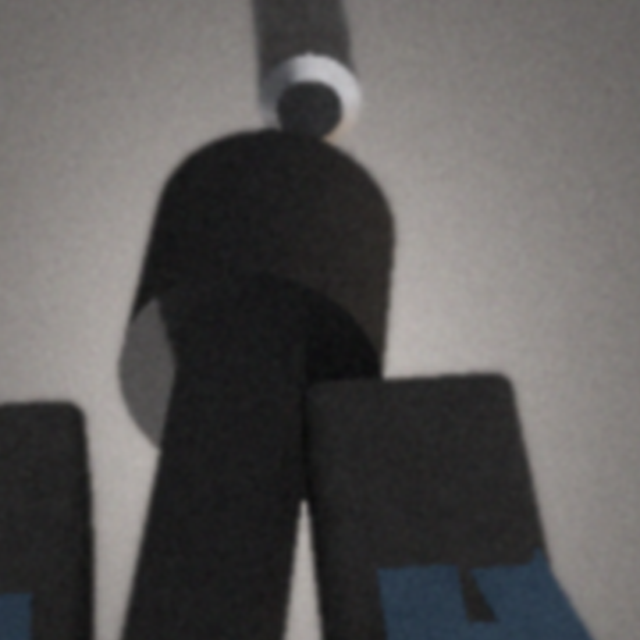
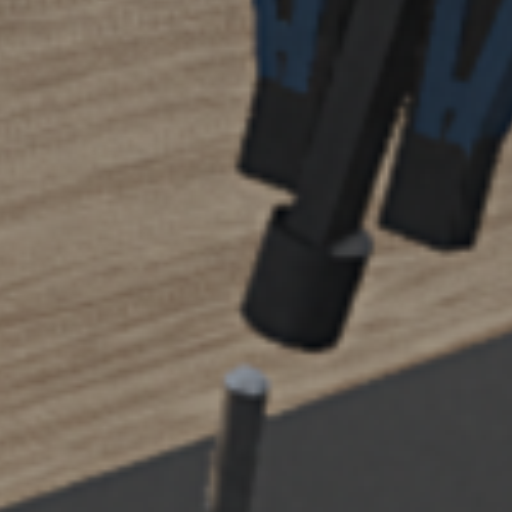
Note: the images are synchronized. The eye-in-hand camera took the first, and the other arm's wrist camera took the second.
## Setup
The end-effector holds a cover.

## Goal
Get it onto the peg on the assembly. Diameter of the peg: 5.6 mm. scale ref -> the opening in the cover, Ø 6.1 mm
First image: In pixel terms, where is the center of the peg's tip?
(309, 110)
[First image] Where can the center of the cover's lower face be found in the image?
(274, 229)
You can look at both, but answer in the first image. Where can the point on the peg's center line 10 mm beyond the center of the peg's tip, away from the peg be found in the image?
(319, 192)
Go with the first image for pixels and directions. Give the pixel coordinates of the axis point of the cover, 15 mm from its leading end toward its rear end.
(246, 403)
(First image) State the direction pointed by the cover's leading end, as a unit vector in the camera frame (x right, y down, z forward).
[0.11, -0.47, 0.87]
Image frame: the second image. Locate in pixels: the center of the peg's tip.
(248, 374)
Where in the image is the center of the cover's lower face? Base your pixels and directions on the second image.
(289, 325)
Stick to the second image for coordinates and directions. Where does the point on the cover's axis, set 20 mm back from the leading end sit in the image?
(339, 178)
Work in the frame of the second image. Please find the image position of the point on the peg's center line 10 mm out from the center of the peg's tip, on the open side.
(259, 301)
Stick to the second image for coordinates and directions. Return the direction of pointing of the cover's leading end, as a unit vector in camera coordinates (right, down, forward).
[-0.18, 0.81, 0.56]
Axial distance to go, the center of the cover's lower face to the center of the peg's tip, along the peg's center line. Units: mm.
6.4 mm
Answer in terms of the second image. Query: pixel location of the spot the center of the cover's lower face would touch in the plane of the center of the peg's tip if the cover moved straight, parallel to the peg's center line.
(282, 370)
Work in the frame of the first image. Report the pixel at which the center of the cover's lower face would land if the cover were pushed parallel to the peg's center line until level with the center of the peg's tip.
(270, 176)
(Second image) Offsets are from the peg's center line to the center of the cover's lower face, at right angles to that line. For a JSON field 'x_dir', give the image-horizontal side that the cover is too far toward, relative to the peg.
right
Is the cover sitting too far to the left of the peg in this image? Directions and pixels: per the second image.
No
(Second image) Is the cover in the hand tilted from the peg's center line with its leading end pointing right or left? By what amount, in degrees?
9° left
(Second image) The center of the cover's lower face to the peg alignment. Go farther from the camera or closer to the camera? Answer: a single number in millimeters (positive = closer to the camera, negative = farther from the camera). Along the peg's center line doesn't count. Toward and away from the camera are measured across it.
+2.2
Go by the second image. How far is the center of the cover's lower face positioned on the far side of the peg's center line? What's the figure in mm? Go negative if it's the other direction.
+2.2
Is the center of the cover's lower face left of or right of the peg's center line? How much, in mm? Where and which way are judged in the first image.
2.5 mm left
